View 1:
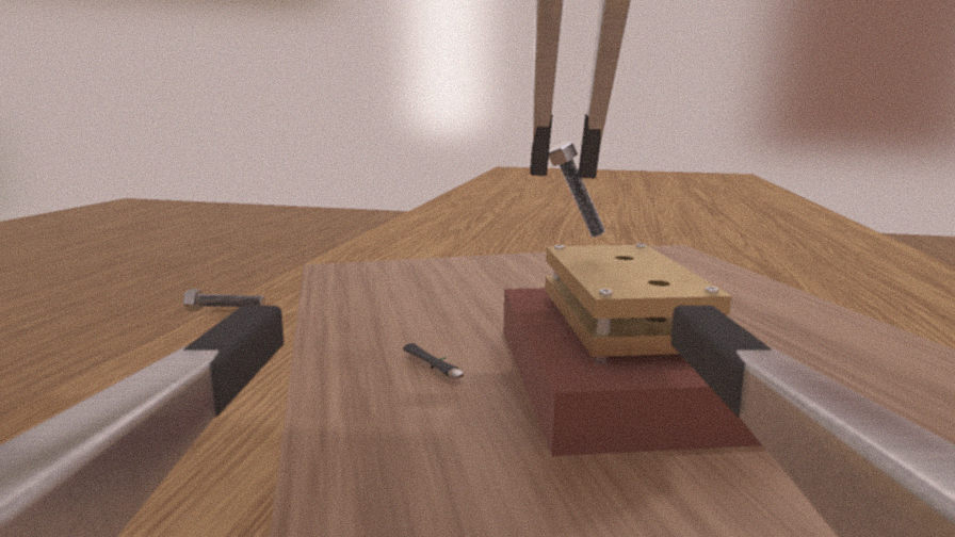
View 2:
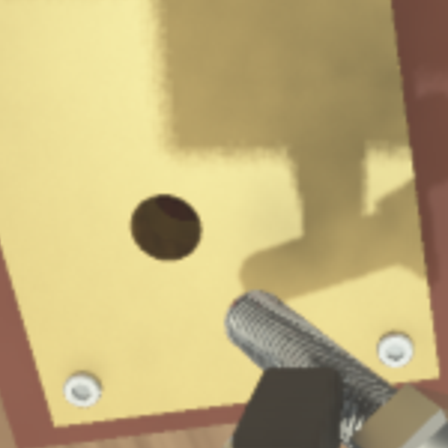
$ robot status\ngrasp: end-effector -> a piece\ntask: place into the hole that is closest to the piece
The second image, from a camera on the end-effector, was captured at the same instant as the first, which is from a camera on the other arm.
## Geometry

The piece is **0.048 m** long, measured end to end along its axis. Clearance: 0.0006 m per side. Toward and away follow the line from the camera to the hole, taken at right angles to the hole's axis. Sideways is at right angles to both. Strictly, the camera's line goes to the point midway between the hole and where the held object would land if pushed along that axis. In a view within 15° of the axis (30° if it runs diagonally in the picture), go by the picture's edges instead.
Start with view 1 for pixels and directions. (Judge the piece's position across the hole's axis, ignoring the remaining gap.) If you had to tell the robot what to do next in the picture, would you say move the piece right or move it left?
I'd say move it right.
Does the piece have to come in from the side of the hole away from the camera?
Yes
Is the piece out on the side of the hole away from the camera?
Yes
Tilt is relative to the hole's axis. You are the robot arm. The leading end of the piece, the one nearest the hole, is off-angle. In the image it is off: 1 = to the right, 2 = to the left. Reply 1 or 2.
1
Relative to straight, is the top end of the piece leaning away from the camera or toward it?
It leans 10 degrees toward the camera.
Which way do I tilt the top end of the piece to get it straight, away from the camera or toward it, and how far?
Away from the camera, 10 degrees
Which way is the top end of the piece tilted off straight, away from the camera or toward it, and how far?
Toward the camera, 10 degrees
